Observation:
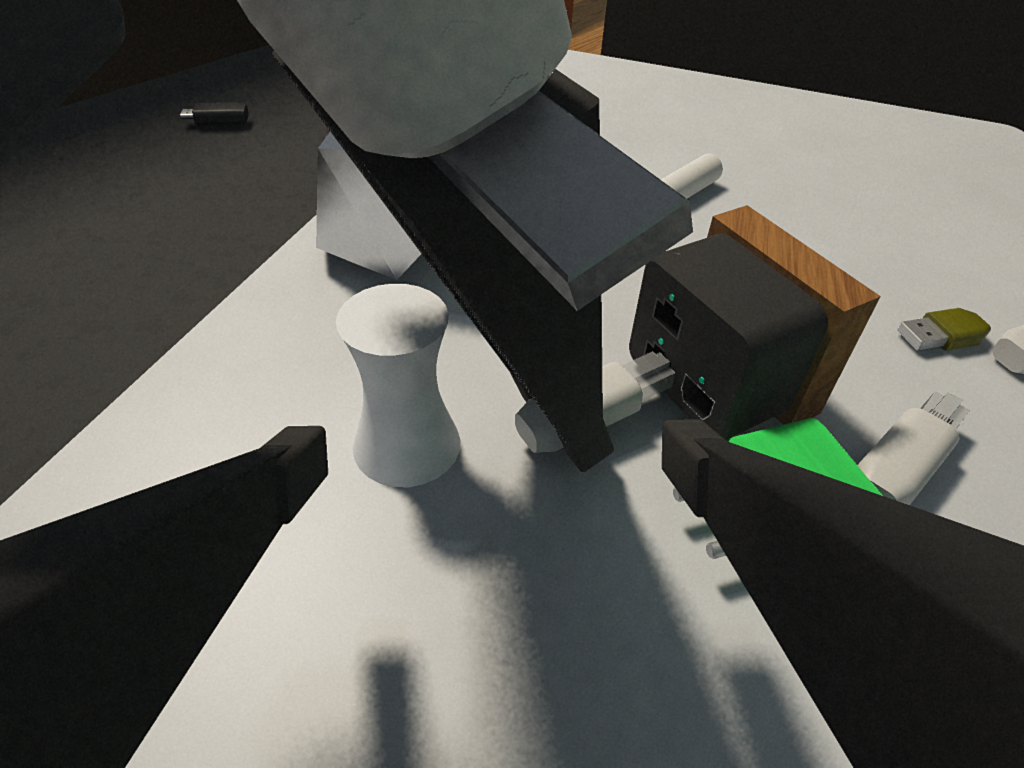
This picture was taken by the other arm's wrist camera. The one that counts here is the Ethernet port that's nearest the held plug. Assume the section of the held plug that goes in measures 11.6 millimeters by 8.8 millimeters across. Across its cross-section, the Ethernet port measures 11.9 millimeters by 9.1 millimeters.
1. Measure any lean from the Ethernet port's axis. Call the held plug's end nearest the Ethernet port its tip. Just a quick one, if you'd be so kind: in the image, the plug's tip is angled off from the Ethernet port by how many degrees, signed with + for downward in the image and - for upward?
-3°
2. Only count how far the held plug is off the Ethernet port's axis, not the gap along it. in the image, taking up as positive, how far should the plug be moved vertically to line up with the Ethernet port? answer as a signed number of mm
+3 mm
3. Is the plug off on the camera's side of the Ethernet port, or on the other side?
the camera's side
